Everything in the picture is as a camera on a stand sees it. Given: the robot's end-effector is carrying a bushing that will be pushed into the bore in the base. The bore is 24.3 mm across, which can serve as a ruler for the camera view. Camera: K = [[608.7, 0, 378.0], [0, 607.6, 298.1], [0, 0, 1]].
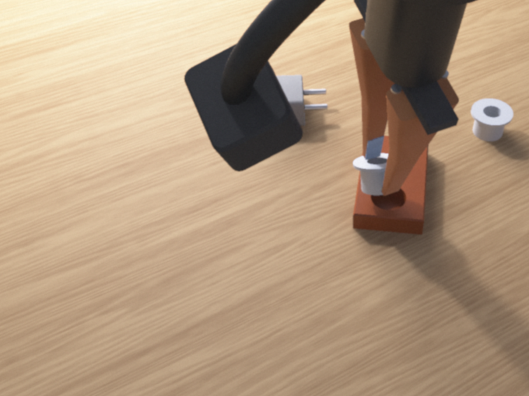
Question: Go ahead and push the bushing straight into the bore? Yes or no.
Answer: No. Swing the bushing's back end 7° right and 24° closer to the camera, pivoting on its leading end. Move the bushing 7 mm right and 3 mm farther from the camera. Then guide it straight in.
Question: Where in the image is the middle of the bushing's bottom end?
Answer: (379, 188)
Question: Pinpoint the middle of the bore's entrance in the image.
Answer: (388, 197)
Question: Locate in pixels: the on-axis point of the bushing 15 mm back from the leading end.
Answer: (378, 166)
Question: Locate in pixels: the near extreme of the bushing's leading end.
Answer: (377, 195)
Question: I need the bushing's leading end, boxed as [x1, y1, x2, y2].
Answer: [361, 182, 397, 195]
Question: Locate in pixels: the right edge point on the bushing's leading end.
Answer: (397, 187)
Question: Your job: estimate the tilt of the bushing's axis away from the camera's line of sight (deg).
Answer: 70°
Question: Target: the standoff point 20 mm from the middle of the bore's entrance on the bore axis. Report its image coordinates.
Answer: (390, 175)
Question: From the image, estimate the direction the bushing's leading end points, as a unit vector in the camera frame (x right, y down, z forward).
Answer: [0.06, 0.86, 0.50]
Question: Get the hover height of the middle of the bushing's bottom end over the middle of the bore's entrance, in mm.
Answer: 11 mm
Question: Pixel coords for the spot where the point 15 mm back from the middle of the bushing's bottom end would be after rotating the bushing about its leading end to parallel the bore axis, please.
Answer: (380, 171)
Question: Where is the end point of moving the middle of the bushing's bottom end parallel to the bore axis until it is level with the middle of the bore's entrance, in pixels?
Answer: (378, 200)
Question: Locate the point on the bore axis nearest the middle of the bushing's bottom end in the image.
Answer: (389, 185)
